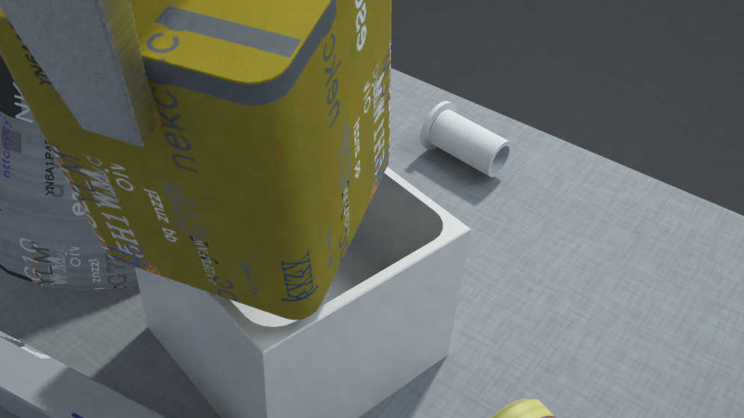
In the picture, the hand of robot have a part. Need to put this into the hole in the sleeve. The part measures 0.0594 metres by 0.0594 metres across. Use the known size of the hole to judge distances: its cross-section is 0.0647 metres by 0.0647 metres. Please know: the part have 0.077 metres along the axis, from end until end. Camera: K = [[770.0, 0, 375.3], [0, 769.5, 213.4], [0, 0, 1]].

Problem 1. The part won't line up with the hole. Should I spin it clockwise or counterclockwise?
Spin it 29° clockwise.

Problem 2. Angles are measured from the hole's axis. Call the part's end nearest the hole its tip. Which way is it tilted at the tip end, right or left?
right

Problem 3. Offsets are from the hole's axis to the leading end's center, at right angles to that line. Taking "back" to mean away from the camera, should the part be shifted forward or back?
back

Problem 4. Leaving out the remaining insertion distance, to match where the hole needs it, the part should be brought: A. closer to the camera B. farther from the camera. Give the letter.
B

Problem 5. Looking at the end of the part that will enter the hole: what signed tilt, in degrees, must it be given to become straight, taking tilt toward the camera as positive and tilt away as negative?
12°

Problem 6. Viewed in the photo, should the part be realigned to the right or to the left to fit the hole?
Right

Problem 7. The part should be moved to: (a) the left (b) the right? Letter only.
b
